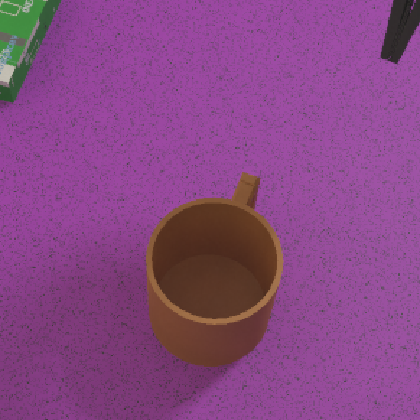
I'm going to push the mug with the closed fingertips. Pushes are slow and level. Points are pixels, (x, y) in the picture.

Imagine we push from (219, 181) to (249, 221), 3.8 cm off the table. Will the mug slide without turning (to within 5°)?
No.
